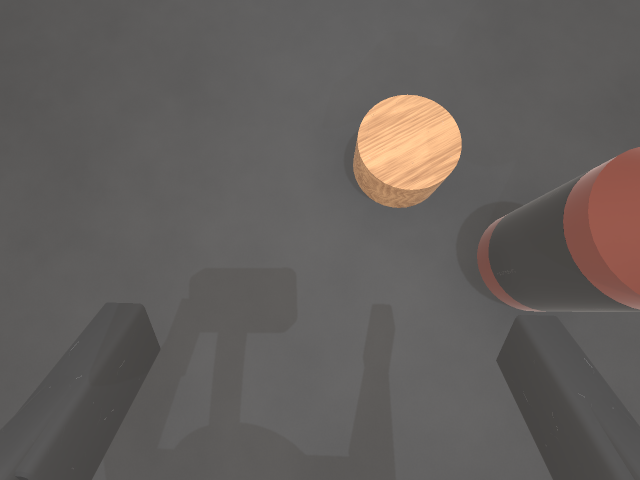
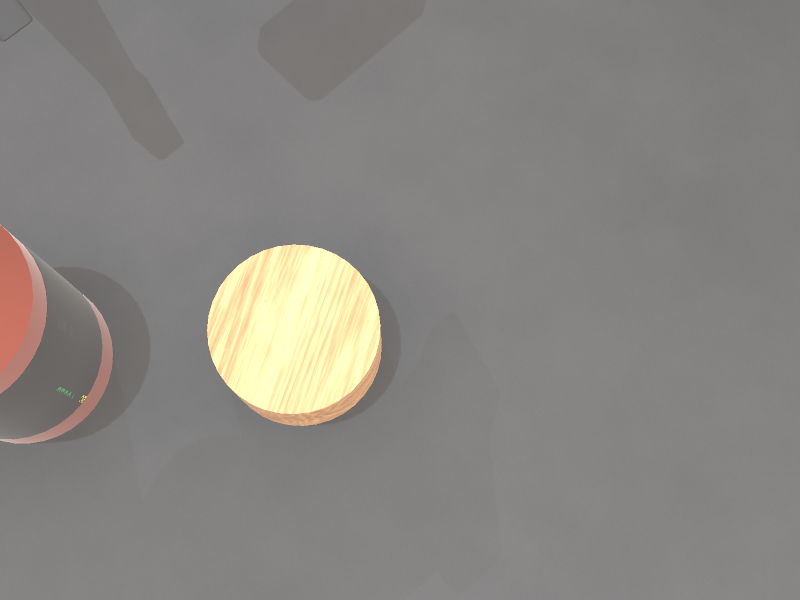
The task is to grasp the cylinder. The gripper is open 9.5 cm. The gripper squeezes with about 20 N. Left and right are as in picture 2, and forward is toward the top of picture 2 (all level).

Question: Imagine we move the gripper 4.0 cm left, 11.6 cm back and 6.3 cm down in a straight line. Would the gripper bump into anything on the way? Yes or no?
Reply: Yes
